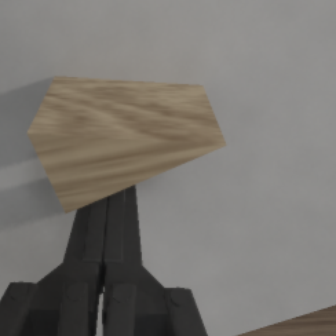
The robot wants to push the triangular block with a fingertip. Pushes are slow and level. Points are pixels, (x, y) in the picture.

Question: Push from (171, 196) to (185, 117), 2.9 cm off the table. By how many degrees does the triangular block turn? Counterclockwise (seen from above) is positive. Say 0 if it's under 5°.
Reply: 39
